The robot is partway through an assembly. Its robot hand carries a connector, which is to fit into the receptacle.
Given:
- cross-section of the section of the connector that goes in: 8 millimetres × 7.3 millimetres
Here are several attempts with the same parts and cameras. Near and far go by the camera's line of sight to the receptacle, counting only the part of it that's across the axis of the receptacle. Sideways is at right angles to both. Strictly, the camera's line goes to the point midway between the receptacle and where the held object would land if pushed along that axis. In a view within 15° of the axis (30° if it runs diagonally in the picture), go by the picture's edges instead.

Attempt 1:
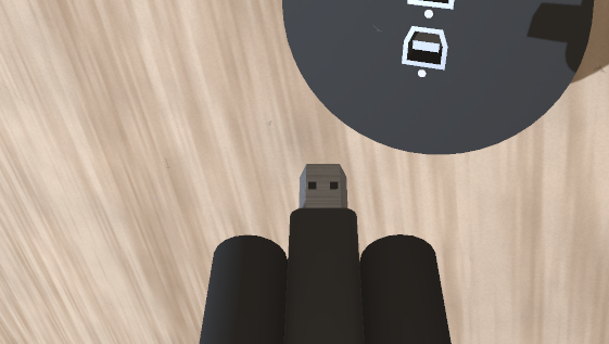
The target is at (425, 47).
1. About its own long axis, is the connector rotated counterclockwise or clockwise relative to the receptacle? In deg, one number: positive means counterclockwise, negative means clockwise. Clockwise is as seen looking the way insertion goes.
0
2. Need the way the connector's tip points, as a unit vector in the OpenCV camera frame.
[0.04, -0.69, 0.72]

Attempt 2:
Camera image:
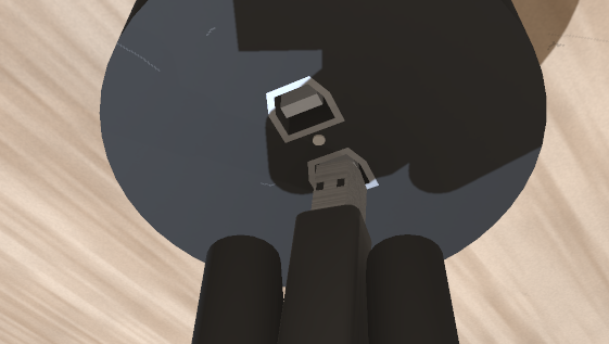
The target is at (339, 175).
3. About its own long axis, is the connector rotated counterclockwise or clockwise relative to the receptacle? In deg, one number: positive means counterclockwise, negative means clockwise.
-7
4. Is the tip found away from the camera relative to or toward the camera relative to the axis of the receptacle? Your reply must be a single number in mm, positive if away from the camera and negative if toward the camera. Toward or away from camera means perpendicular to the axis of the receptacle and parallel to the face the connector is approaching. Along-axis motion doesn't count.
0.0
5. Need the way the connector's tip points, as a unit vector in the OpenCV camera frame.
[0.12, -0.71, 0.70]

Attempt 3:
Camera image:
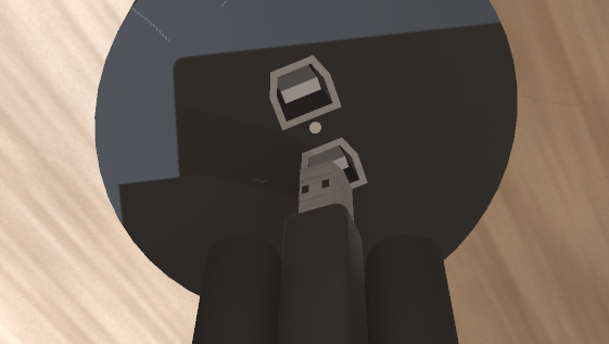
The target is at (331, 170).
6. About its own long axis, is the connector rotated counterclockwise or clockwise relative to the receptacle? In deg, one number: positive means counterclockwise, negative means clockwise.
3
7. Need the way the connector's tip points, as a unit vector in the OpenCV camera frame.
[0.04, -0.69, 0.72]

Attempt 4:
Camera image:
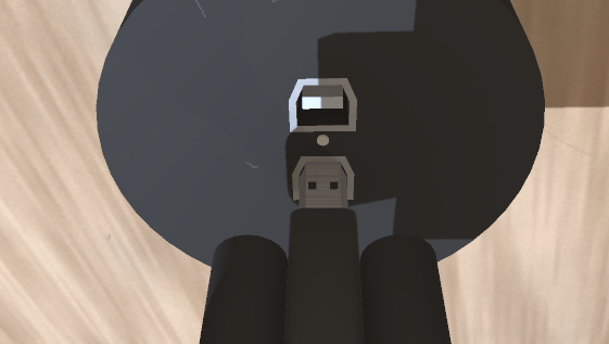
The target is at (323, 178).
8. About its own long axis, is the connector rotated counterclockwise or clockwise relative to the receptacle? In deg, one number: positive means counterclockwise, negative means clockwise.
0
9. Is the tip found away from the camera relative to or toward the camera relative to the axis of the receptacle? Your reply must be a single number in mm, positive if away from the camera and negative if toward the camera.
0.0
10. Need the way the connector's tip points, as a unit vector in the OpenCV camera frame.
[0.04, -0.69, 0.72]

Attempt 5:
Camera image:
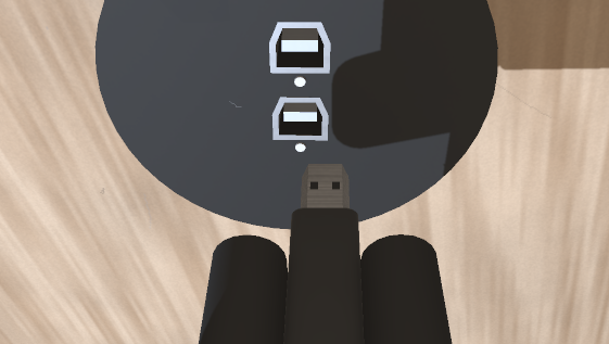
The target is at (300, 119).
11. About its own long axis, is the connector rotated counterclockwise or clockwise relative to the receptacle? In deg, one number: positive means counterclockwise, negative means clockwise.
1
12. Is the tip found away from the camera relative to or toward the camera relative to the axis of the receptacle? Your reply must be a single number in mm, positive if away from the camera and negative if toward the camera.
0.7
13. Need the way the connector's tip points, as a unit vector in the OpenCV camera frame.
[0.05, -0.69, 0.72]

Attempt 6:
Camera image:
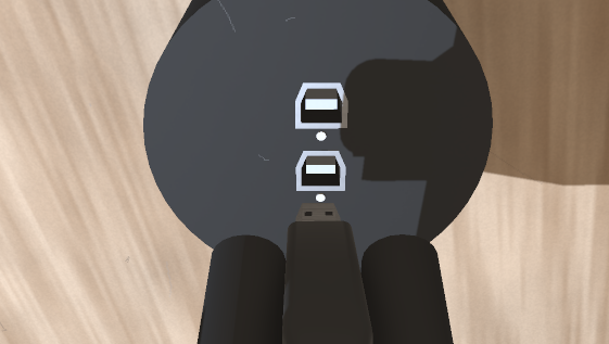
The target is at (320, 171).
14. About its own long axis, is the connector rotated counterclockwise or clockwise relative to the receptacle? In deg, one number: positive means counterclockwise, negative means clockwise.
0
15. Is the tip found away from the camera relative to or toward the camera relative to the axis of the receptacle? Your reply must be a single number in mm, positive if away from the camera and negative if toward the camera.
-3.6
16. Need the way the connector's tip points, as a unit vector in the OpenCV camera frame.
[0.02, -0.34, 0.94]

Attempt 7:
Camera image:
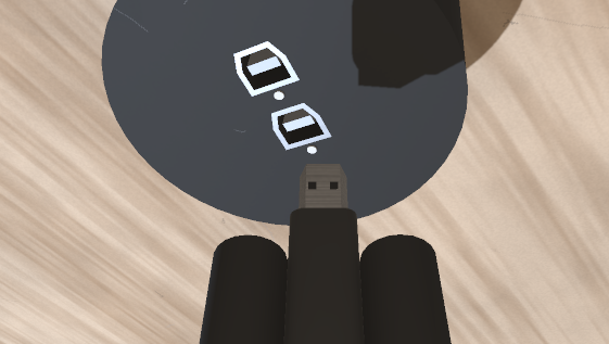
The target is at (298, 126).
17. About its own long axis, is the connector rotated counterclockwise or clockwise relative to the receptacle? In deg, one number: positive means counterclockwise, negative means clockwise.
-24
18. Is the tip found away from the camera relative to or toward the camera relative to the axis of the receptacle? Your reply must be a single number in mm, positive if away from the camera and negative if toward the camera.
-8.0
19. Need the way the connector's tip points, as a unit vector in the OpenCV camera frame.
[0.04, -0.69, 0.72]

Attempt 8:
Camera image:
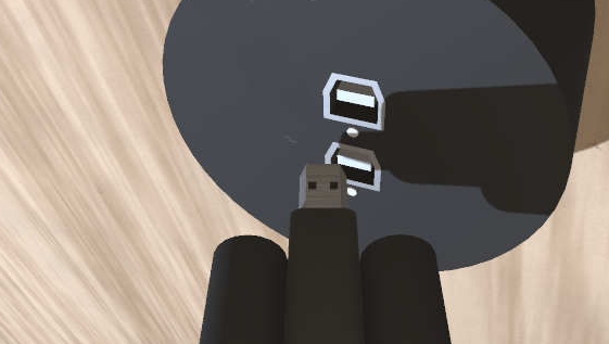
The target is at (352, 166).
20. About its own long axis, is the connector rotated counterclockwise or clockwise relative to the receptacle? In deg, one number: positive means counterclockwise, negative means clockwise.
0
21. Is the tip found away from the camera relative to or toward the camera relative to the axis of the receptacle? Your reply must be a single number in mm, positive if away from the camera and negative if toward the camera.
-2.0
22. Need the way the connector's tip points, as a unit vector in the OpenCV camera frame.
[0.04, -0.69, 0.72]
